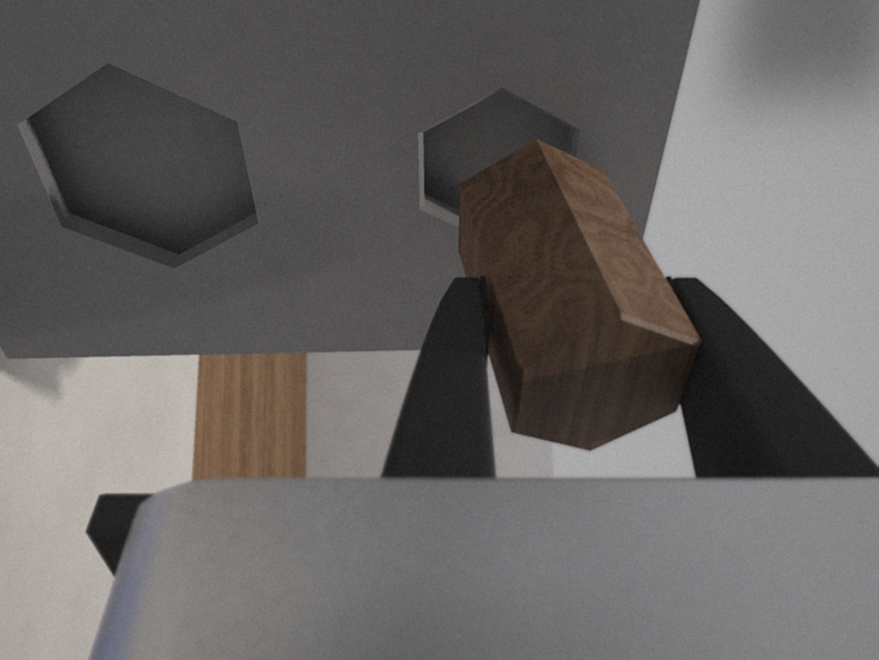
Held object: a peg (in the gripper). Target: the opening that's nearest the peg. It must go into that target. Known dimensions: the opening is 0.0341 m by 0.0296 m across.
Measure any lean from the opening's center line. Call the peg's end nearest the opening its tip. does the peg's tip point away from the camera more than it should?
no

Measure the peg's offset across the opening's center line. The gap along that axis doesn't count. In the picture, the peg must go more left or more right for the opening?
More left

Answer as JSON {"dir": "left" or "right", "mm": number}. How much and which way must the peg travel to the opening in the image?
{"dir": "left", "mm": 4.9}

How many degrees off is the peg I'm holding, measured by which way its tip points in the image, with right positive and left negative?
-8°

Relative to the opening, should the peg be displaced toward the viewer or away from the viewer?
Toward the viewer

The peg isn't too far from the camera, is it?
Yes, it is.
